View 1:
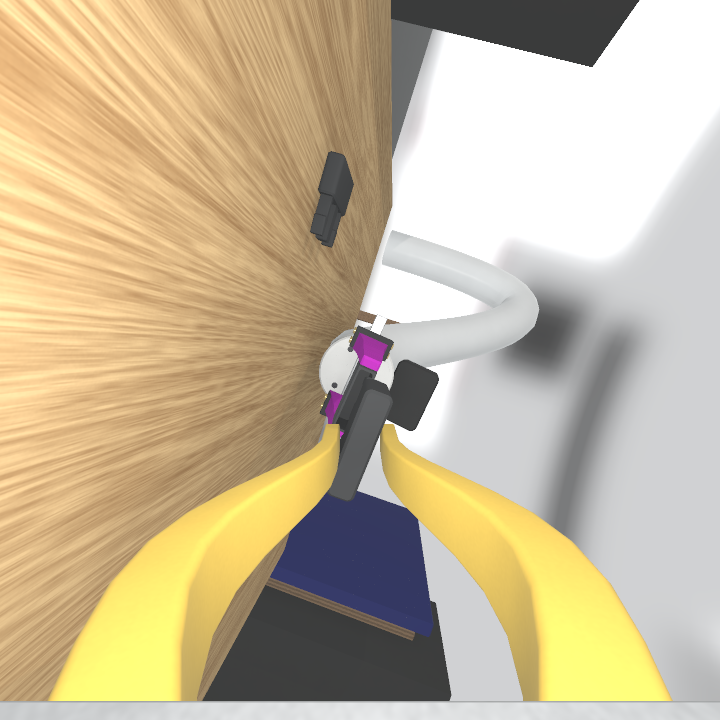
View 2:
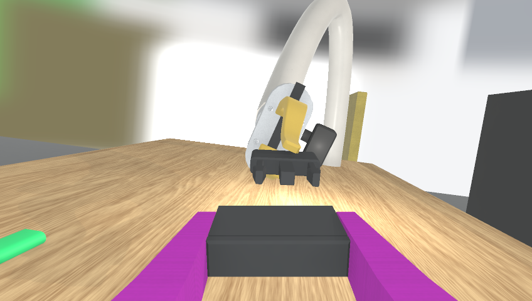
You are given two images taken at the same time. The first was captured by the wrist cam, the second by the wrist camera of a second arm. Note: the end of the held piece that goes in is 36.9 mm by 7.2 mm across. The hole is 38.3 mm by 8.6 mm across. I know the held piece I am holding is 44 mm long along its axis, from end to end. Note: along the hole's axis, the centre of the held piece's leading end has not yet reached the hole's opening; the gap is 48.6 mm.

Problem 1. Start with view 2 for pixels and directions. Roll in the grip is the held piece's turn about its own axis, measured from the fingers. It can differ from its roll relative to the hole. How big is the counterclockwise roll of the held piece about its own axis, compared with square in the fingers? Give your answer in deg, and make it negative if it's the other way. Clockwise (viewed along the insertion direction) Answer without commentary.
-21
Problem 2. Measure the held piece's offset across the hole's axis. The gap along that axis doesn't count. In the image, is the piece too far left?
No
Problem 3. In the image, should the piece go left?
Yes
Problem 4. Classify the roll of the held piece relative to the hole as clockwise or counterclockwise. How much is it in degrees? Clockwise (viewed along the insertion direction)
counterclockwise, 3°
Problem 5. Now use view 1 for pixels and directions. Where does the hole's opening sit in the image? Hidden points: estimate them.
[353, 400]
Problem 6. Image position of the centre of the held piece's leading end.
[359, 412]
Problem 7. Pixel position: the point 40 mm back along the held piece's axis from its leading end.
[359, 443]
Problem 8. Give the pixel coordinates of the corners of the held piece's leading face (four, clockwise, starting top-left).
[365, 376], [379, 381], [353, 447], [339, 441]
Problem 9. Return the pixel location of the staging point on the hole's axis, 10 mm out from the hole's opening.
[353, 404]
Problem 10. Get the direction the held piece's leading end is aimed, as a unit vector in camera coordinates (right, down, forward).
[0.00, -0.14, 0.99]
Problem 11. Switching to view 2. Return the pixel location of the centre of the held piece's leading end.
[287, 178]
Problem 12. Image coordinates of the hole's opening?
[275, 220]
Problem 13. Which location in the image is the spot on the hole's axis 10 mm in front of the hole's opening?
[274, 209]
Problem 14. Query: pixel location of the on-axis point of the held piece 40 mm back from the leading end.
[283, 159]
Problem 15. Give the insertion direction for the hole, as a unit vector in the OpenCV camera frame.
[0.00, 0.22, -0.97]
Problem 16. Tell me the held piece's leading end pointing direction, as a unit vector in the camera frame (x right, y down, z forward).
[0.00, 0.22, -0.97]
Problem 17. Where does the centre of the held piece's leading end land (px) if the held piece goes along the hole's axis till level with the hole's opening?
[296, 219]
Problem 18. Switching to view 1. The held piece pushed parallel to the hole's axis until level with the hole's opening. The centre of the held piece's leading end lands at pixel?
[359, 389]
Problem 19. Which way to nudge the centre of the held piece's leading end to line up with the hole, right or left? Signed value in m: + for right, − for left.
-0.0034
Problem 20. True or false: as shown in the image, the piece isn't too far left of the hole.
True
